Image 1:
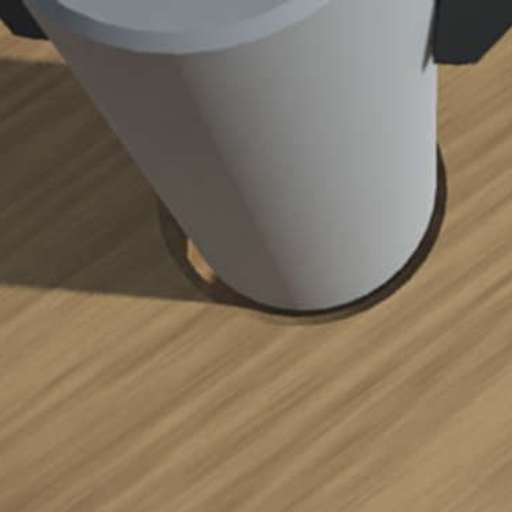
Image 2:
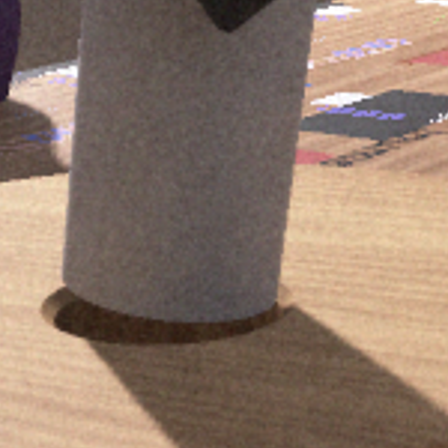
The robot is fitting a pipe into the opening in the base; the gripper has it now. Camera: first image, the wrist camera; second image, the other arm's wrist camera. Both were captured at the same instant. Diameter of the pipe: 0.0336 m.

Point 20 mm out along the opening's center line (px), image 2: [162, 175]
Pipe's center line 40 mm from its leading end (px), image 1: [261, 40]
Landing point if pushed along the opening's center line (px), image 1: [308, 195]
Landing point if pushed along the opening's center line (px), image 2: [170, 299]
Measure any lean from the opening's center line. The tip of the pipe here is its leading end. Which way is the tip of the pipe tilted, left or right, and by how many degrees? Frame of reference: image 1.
Right, 5 degrees
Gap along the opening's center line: 2.5 mm
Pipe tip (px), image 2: [169, 284]
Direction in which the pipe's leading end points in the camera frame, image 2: [-0.10, 0.92, 0.38]
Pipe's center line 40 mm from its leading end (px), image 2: [197, 24]
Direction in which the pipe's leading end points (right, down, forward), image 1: [0.16, 0.15, 0.97]
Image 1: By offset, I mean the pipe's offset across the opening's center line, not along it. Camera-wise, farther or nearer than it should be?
Nearer
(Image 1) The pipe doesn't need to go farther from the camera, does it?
Yes, it does.
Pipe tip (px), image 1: [307, 186]
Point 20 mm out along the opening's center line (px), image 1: [293, 110]
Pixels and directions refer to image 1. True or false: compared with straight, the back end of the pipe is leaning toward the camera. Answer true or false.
true
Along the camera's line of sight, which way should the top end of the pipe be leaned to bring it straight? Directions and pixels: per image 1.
Away from the camera
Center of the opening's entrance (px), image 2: [167, 302]
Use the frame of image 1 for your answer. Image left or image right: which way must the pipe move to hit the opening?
Image left
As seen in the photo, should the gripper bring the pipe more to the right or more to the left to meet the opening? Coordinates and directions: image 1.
It should bring it more to the left.
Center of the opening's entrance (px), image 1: [300, 189]
